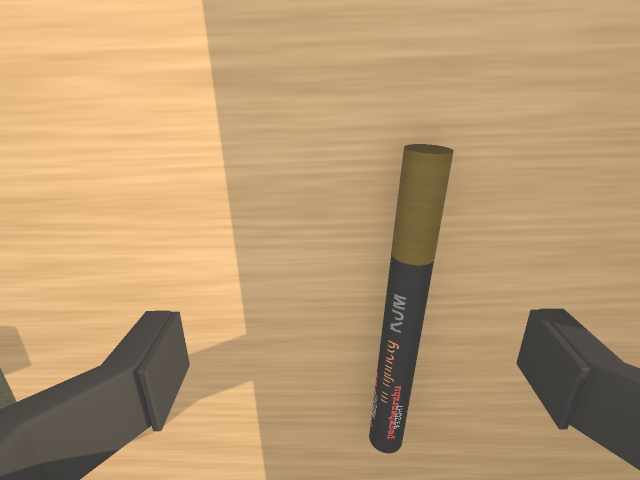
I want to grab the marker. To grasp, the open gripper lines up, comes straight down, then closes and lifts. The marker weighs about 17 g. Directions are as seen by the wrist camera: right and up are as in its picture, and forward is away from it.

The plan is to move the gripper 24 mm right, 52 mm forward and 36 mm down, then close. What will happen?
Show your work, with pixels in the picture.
Open fingertips: (279, 388) and (515, 387)
Their height above the table: 9 mm
Way in: clear.
The fingers overlap it by 7 mm from their tips.
Width at the pads: 15 mm
Once gripped, the pads press on it about 10° from head-on.
Weight: about 17 g
Center of mass: (403, 319), 37 mm horizontally from the middle of where it's gripped
The pads can hold that.
Answer: It's held firmly, and lifts cleanly.
